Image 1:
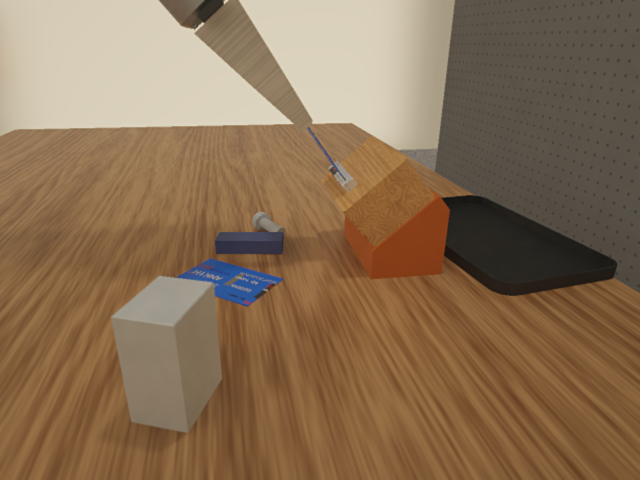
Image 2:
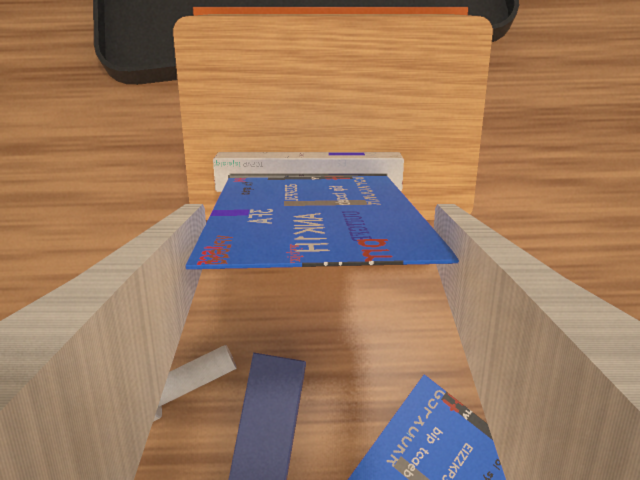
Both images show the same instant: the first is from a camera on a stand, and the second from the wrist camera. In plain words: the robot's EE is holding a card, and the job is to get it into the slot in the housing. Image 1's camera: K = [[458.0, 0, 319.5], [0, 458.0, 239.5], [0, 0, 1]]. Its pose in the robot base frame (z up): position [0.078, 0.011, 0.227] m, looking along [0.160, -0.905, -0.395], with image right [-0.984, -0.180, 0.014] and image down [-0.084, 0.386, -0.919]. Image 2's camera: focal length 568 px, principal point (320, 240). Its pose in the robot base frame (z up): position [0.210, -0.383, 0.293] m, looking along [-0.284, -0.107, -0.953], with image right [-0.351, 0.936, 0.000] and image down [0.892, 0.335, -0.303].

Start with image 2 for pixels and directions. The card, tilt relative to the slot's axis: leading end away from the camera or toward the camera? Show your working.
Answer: Leading end at (308, 178)
50 mm back along its center line: (315, 216)
If it were straight, that would be at (304, 233)
The difference has a component of 16.9 px toward the camera
At about 3.62 px/mm, that's 16.9 / 3.62 = 4.7 mm
Its back end leans asin(4.7 / 50) = 5° that way, so its leading end points away from the camera
=> away
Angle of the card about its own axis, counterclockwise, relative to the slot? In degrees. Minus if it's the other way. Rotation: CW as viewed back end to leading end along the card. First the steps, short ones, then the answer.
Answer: Across its leading end, its midline runs from (232, 179) to (383, 177)
Matched to the slot, that would run from (232, 179) to (383, 177)
So it's rolled about 0°
=> 0
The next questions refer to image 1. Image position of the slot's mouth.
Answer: (339, 172)
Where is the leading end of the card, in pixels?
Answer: (337, 170)
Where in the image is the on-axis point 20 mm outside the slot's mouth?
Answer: (326, 157)
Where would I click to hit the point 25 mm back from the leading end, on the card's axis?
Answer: (323, 150)
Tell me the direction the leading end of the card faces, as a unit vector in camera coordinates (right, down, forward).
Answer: [0.54, 0.69, 0.47]
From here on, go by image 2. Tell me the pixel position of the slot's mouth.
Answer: (308, 175)
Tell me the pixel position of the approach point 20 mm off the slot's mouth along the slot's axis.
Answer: (307, 193)
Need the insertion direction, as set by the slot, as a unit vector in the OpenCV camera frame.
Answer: [0.00, -0.39, 0.92]
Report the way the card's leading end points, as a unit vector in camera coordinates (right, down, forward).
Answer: [-0.06, -0.30, 0.95]
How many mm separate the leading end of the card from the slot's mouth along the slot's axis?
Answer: 2.9 mm
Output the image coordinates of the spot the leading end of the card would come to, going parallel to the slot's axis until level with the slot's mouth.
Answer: (308, 175)
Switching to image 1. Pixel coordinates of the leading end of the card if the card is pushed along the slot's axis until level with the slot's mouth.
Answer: (339, 172)
